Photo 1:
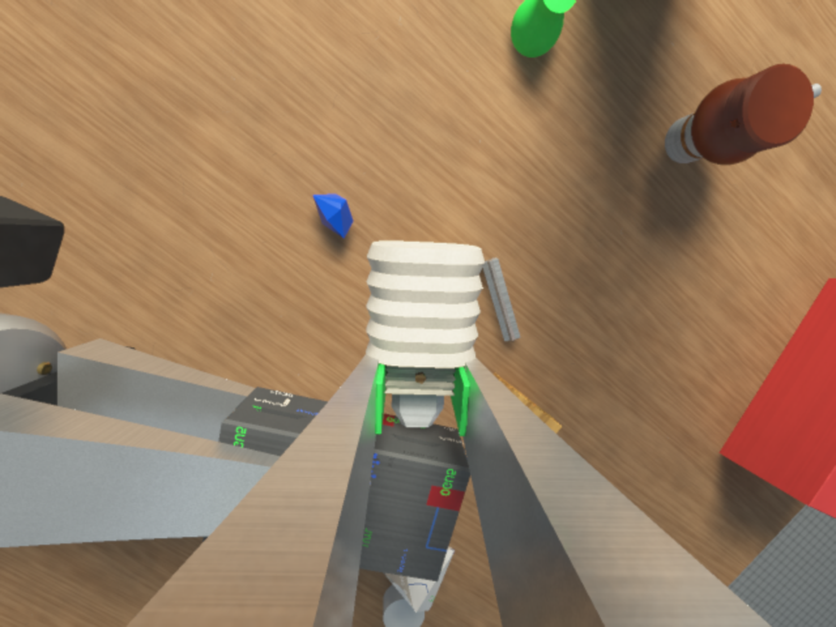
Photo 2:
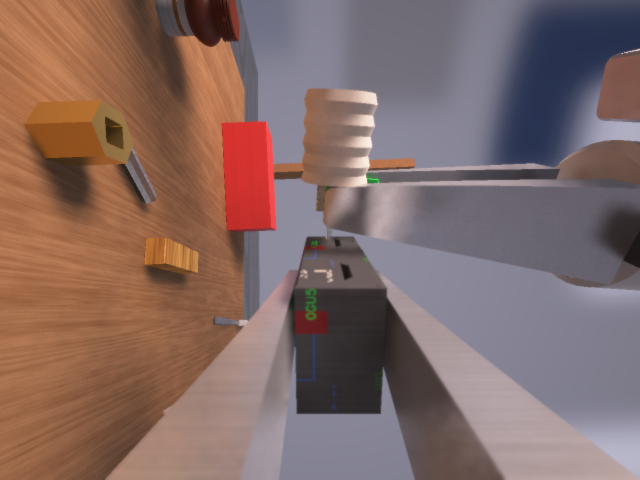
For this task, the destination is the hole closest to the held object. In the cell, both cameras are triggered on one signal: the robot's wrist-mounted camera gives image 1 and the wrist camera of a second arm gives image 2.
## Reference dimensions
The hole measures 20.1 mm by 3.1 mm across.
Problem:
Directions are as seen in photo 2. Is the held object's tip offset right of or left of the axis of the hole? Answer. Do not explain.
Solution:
Left
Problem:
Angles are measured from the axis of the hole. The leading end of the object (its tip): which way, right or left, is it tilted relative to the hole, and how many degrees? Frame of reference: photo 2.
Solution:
Left, 4°
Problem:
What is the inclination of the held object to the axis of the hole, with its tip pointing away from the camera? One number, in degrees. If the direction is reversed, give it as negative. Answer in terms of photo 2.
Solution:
11
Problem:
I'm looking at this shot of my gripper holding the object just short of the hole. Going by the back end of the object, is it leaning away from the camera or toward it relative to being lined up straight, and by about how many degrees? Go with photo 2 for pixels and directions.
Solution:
Toward the camera, 11°
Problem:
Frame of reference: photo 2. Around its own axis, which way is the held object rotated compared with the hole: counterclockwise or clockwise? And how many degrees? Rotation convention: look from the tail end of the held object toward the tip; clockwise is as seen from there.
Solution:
0°
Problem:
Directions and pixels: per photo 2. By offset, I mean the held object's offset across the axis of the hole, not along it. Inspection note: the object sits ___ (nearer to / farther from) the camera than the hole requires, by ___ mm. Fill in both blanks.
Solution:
Nearer to, 1 mm
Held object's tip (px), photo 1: [416, 425]
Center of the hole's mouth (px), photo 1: [416, 441]
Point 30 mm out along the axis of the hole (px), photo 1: [437, 364]
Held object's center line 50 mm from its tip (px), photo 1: [423, 295]
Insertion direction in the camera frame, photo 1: [-0.24, 0.95, 0.19]
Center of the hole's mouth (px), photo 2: [337, 242]
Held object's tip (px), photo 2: [328, 236]
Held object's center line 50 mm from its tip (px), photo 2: [337, 134]
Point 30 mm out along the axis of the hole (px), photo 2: [338, 184]
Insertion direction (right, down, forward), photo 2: [0.00, 0.98, 0.20]
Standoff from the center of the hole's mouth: 4 mm
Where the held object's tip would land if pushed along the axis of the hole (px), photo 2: [328, 242]
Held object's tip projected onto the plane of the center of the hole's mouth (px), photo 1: [414, 434]
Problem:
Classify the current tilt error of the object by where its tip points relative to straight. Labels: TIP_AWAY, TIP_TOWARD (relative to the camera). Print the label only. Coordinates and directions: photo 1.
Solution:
TIP_AWAY
